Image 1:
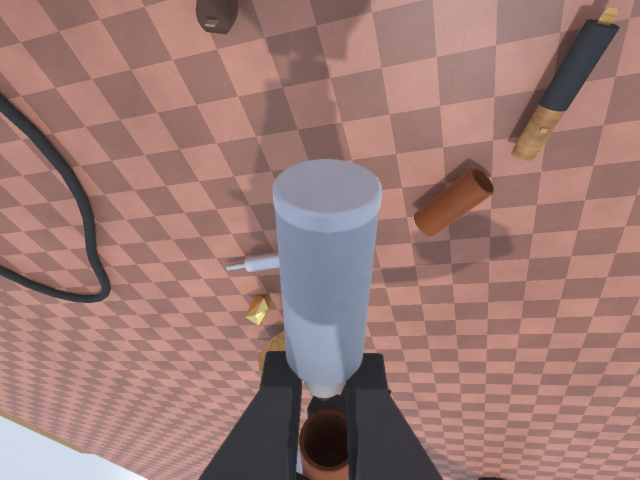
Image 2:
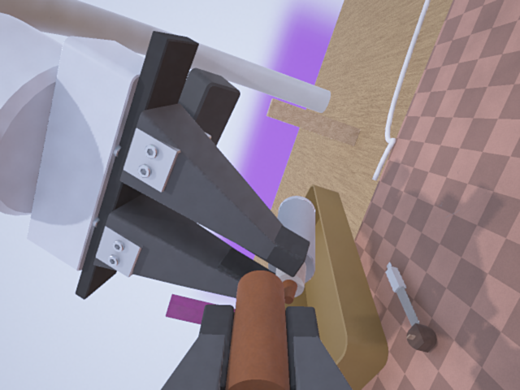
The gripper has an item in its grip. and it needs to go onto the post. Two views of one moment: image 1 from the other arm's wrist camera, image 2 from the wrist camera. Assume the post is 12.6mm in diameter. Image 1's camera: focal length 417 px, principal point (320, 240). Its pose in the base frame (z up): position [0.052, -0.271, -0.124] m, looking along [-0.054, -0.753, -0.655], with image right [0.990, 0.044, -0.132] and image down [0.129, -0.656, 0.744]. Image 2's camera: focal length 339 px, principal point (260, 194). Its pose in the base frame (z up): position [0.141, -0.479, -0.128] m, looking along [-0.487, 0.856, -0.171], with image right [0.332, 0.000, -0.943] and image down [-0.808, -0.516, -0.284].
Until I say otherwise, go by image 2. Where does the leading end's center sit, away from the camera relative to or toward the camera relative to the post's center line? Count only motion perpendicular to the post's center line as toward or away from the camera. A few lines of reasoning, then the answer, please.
Image 2: leading end at (260, 288), post at (288, 300)
Image 1: leading end at (328, 439), post at (323, 395)
Let g be the gap along the axis, d the offset away from image 2's camera, and s the offset to the right in image 2
s ≈ -10.4 mm
In image 2 it looks -2.8 mm out along the axis: 0.66 g + 0.75 d + 0.04 s = -2.8
In image 1 it looks 1.6 mm across the axis (right is positive): -0.94 d + 0.34 s = 1.6
Solving: g = 2.6 mm, d = -5.5 mm
=> toward

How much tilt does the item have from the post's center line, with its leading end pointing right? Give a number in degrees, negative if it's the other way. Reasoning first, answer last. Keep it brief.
Leading end at (260, 288)
30 mm back along its center line: (258, 363)
If it were straight, that would be at (245, 359)
The difference has a component of 13.4 px right
At about 3.63 px/mm, that's 13.4 / 3.63 = 3.7 mm
Its back end leans asin(3.7 / 30) = 7° that way, so its leading end points left
=> -7

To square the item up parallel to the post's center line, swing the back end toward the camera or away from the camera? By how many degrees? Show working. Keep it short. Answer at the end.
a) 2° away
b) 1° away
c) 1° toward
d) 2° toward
If it were straight, the item would be seen about 40° from end-on
It's seen about 42° from end-on
Its back end leans 42 - 40 = 2° away from the camera, so its leading end points toward the camera
=> d
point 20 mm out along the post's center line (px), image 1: (323, 429)
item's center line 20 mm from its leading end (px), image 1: (328, 462)
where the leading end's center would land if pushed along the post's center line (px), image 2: (261, 283)
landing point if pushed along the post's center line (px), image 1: (328, 434)

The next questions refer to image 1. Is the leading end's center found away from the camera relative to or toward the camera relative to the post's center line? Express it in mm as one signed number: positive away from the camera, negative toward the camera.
-11.6

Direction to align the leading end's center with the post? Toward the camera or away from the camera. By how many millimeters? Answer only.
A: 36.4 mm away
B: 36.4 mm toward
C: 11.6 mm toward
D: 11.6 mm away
D
